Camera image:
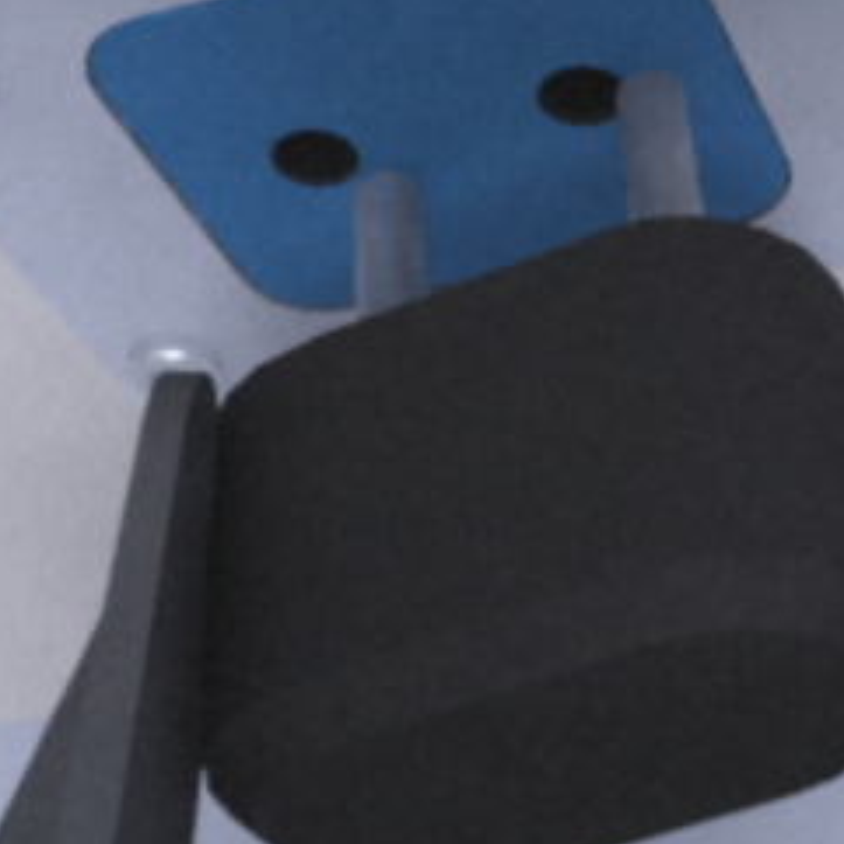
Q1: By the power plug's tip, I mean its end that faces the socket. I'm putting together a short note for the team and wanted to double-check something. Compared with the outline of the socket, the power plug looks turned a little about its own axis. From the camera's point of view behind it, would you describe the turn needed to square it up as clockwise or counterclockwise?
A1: Clockwise

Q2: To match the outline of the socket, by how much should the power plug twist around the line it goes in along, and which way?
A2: Clockwise, 4°.

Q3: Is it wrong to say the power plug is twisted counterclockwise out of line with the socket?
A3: No

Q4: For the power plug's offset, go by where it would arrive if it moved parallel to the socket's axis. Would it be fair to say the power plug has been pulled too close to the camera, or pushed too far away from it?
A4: pulled

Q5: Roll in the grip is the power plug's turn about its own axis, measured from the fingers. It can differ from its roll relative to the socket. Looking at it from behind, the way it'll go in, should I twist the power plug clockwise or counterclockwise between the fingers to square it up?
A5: clockwise

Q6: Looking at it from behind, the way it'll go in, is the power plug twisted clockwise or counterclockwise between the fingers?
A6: counterclockwise

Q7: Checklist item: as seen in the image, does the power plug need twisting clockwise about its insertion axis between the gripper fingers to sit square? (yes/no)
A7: Yes

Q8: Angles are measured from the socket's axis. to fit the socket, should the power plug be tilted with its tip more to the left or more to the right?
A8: right

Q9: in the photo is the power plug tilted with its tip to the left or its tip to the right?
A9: left

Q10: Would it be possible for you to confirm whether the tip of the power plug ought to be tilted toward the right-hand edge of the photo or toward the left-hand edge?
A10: It ought to be tilted toward the right-hand edge.

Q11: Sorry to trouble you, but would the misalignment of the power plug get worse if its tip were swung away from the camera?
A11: Yes

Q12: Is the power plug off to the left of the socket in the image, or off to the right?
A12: It's off to the right.

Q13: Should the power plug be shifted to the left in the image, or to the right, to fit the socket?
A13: It should be shifted to the left.

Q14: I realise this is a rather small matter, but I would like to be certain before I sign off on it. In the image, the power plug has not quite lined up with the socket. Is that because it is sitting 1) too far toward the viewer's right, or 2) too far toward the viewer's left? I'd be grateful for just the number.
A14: 1
